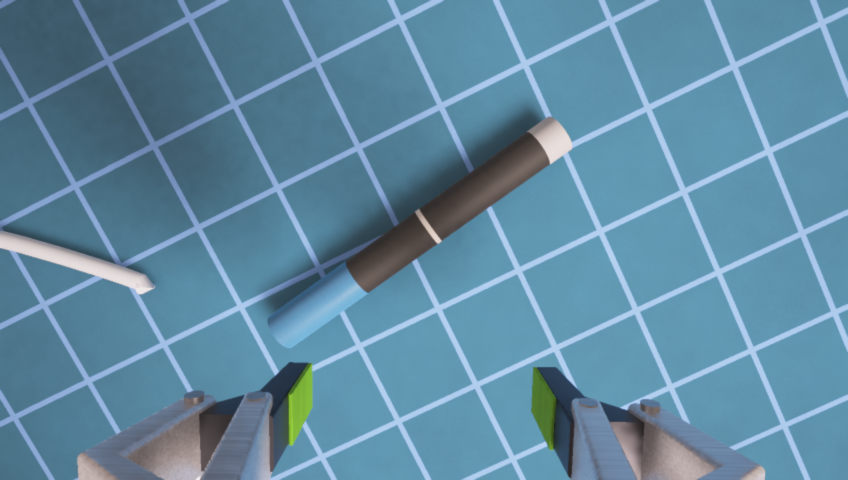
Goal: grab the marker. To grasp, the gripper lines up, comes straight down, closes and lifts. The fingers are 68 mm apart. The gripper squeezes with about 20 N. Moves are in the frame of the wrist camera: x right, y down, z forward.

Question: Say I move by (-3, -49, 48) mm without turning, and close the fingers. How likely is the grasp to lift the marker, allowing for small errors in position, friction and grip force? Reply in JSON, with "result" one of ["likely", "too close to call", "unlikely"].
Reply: {"result": "too close to call"}

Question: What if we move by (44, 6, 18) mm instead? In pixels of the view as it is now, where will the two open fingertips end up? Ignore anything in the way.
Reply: (451, 386) and (646, 390)
